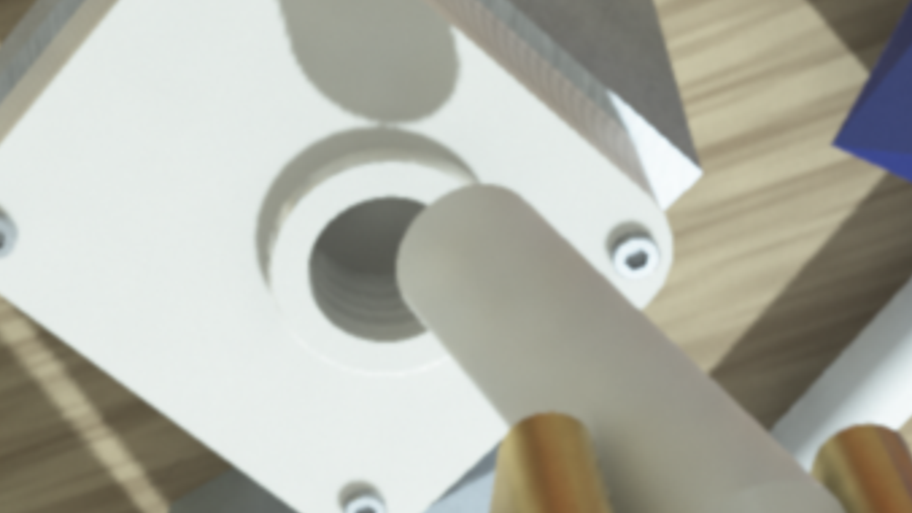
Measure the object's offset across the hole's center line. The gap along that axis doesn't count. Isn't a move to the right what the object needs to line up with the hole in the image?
No

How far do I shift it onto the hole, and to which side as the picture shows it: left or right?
8 mm to the left

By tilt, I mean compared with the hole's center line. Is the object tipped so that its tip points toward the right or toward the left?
Its tip points toward the left.

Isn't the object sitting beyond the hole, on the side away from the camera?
No
